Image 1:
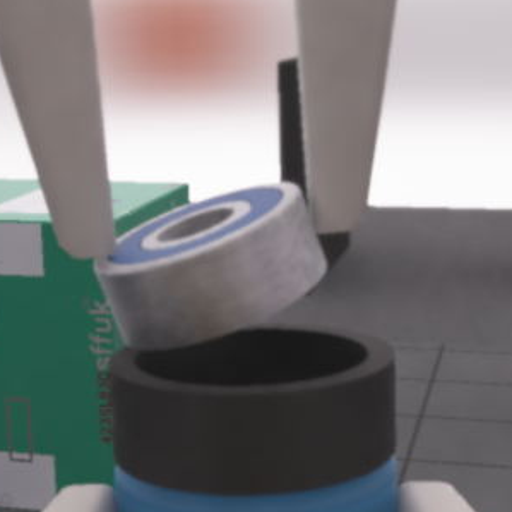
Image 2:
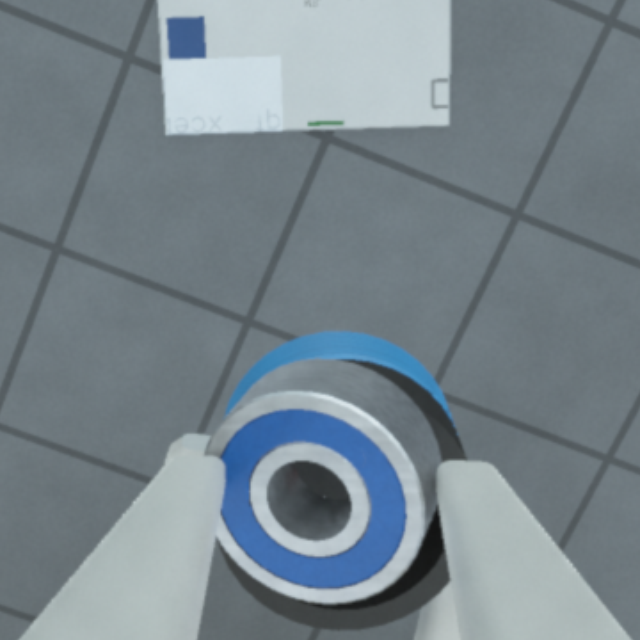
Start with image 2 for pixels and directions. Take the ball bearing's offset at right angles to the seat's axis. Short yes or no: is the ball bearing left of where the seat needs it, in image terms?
Yes

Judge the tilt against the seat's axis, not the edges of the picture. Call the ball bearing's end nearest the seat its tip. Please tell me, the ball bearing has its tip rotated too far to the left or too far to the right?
Too far to the right.

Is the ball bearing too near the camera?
Yes

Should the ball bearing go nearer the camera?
No

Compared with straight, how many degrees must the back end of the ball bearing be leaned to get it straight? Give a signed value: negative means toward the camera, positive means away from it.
-2°

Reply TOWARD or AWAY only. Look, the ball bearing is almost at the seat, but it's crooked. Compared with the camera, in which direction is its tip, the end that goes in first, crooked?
TOWARD

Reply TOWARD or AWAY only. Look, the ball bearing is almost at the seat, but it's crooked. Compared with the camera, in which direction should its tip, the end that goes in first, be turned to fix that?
AWAY
